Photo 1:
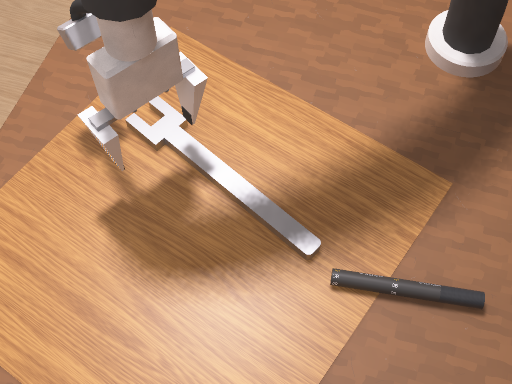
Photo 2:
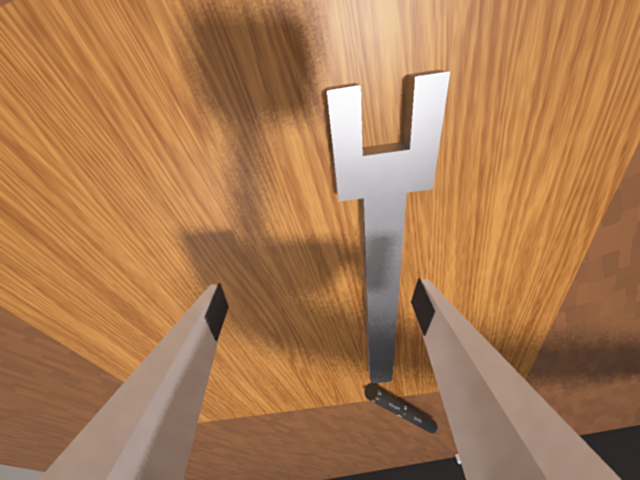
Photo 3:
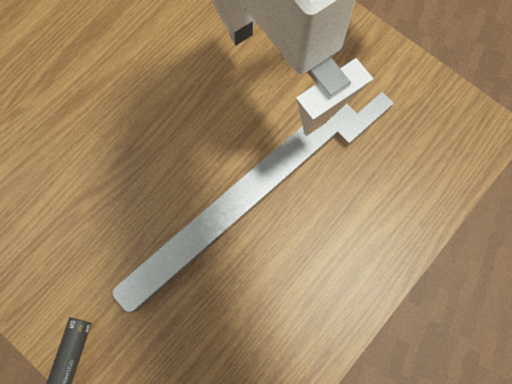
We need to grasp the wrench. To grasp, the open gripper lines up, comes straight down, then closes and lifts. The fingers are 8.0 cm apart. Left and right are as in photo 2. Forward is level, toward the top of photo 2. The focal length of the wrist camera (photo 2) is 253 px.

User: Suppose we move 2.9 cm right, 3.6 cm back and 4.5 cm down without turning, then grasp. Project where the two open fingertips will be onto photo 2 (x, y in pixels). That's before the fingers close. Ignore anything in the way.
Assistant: (302, 278) and (424, 275)

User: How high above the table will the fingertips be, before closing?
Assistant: 0.7 cm

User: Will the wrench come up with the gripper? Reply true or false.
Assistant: true

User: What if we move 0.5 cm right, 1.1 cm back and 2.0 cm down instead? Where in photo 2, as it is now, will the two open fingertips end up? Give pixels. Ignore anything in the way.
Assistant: (249, 279) and (406, 275)

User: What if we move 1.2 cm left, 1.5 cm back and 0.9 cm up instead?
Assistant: (199, 334) and (384, 330)
